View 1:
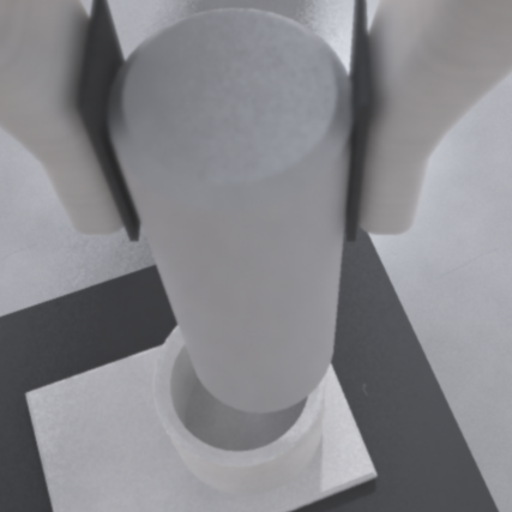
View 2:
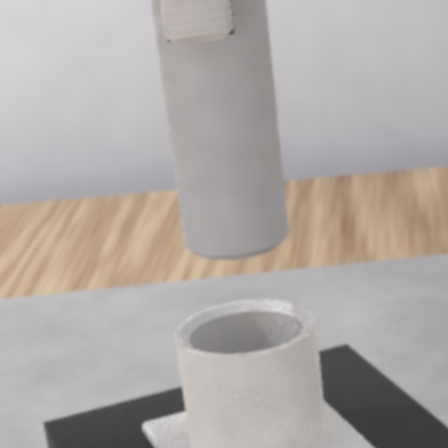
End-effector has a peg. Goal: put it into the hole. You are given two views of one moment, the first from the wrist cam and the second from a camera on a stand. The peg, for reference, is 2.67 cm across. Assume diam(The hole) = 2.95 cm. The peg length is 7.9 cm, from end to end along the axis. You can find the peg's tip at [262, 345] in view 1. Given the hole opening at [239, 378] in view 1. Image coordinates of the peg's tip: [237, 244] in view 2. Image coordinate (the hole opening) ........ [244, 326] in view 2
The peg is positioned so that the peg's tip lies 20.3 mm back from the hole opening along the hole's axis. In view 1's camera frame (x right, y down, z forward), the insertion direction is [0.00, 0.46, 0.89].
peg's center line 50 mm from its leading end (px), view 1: [246, 220]
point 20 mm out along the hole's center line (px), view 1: [232, 345]
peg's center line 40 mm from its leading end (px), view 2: [218, 87]
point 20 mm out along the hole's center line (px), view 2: [236, 252]
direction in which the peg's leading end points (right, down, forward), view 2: [0.13, 0.89, 0.43]
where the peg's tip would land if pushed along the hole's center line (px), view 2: [245, 317]
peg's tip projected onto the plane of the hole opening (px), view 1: [266, 379]
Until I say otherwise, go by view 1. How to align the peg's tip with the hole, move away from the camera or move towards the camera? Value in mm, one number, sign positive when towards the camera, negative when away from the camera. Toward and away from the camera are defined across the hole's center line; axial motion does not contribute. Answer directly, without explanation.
-1
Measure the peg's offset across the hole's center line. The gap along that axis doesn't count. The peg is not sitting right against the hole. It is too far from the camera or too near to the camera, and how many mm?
Too near to the camera, by 1 mm.
